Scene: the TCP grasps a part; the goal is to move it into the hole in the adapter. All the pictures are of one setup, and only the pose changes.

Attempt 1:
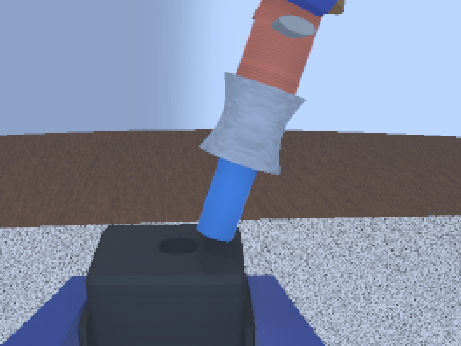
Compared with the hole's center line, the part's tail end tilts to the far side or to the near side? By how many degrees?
10 degrees to the far side
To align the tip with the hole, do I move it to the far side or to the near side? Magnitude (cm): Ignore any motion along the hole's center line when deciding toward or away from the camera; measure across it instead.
0.15 cm to the near side
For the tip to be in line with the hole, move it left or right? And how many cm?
0.79 cm left
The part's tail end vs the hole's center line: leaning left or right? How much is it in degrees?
19 degrees right
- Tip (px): [214, 234]
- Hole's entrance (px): [178, 244]
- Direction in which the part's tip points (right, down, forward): [-0.31, 0.91, 0.27]

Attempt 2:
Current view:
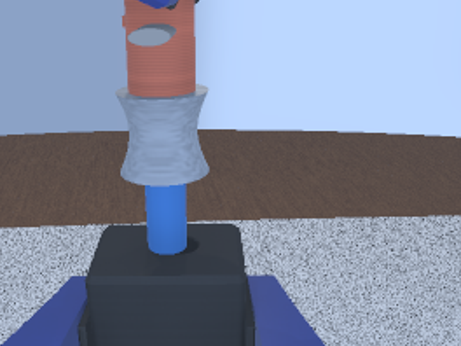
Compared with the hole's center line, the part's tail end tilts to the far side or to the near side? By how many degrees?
0 degrees
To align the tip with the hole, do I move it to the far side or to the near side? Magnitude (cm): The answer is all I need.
0.08 cm to the far side
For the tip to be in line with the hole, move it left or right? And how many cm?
0.24 cm right
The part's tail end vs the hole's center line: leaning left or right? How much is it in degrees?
0 degrees
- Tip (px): [167, 245]
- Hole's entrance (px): [178, 244]
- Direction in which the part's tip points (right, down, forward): [0.01, 0.89, 0.46]

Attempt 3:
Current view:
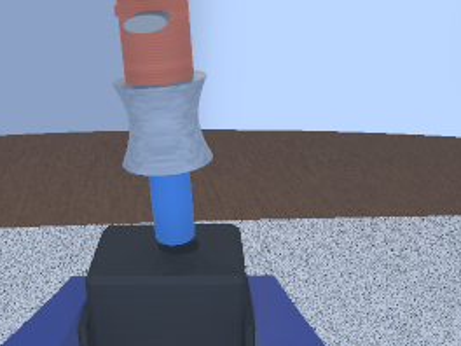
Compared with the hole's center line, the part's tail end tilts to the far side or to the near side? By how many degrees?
1 degree to the near side
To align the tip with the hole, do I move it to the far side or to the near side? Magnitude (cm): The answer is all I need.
0.18 cm to the far side
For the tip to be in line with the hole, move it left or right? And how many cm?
0.06 cm right
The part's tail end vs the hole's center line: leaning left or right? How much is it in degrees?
4 degrees left
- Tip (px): [175, 236]
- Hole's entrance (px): [178, 244]
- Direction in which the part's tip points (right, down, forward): [0.07, 0.88, 0.47]

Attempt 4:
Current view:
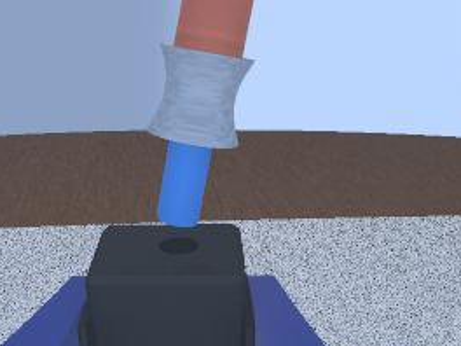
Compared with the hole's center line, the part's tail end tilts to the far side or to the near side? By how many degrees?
5 degrees to the far side
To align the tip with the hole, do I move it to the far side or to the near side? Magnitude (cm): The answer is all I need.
0.63 cm to the far side
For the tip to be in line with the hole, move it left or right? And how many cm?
0.01 cm right
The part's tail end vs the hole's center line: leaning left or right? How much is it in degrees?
11 degrees right
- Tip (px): [177, 219]
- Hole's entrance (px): [178, 244]
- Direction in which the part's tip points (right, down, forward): [-0.18, 0.92, 0.35]
